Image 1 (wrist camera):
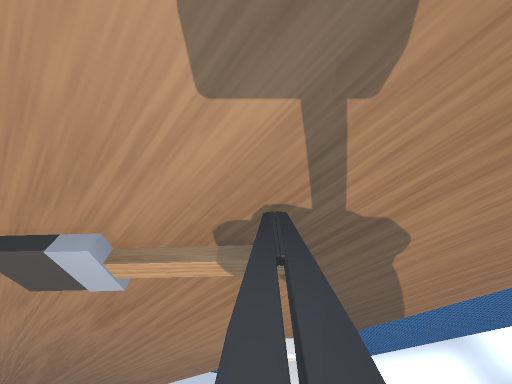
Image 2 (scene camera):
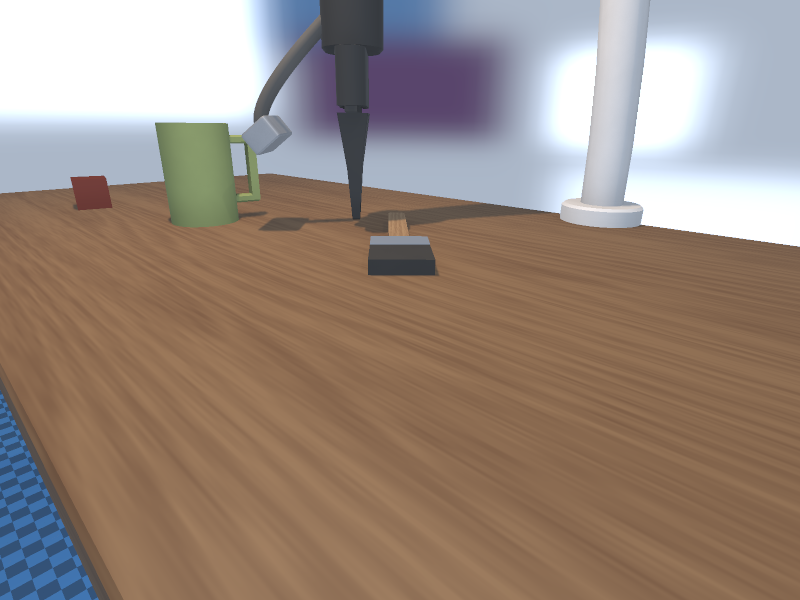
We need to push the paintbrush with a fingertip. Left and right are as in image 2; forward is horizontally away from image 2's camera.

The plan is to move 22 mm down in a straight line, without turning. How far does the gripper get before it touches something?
About 7 mm
